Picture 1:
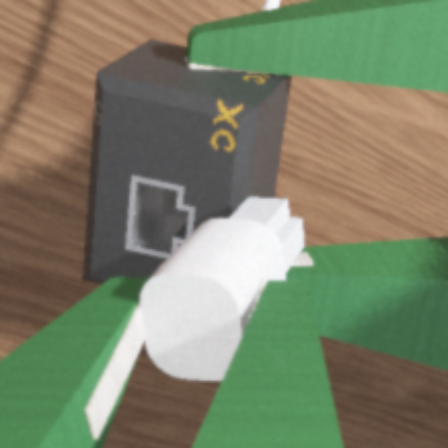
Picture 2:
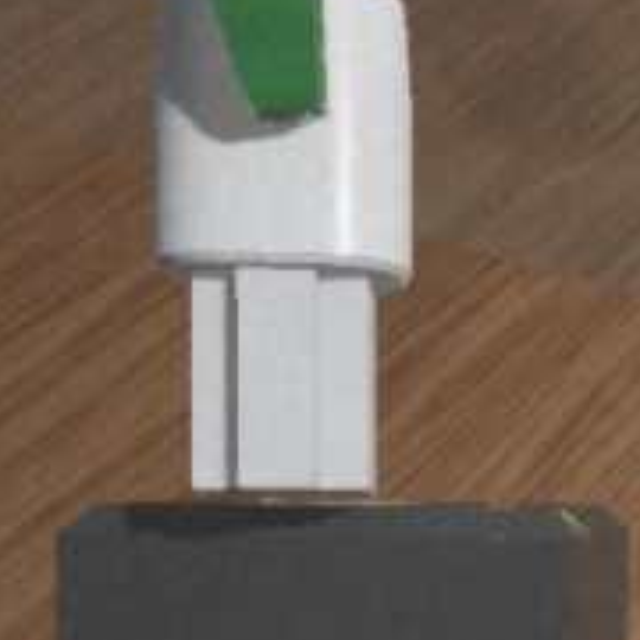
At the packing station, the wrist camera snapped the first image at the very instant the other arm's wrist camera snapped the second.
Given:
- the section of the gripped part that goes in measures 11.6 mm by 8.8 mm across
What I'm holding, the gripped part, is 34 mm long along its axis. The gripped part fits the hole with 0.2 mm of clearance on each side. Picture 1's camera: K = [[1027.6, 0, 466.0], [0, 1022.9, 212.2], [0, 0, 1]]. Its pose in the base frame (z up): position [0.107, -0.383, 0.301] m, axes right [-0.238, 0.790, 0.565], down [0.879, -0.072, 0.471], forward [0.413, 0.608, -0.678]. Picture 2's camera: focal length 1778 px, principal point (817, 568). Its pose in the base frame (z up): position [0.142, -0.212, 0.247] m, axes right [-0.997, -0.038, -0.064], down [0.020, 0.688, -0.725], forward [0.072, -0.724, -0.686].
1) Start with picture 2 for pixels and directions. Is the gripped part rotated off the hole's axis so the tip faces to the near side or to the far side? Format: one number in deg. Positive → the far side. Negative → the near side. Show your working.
If it were straight, the gripped part would be seen about 89° from end-on
It's seen about 93° from end-on
Its back end leans 93 - 89 = 4° to the far side, so its tip points to the near side
Answer: -4
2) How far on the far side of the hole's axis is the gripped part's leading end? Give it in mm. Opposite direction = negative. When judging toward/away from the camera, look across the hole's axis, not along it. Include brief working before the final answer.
Picture 2: tip at (286, 493), hole at (330, 502)
Picture 1: tip at (271, 230), hole at (154, 218)
Let g be the gap along the axis, d the offset away from picture 2's camera, and s the offset to the right in picture 2
s ≈ -3.2 mm
In picture 2 it looks 0.7 mm out along the axis: 1.0 g + 0.02 d = 0.7
In picture 1 it looks -11.0 mm out along the axis: 0.51 g + 0.66 d - 0.55 s = -11.0
Solving: g = 1.1 mm, d = -20.2 mm
Answer: -20.2
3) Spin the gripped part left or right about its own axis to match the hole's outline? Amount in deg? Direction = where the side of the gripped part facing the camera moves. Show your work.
Across its tip, its midline runs from (200, 493) to (371, 493)
Matched to the hole, that would run from (205, 494) to (368, 492)
So it's rolled about 12° right
Answer: Left, 12°
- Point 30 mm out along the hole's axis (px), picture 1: (79, 298)
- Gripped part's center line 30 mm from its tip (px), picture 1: (203, 313)
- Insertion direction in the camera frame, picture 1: [0.07, -0.37, 0.92]
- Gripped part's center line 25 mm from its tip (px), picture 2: (285, 137)
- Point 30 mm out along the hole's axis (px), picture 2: (329, 130)
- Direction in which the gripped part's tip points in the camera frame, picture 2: [0.01, 1.00, -0.01]
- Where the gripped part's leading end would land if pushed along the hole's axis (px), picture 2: (286, 508)
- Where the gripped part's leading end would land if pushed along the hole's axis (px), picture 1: (272, 227)
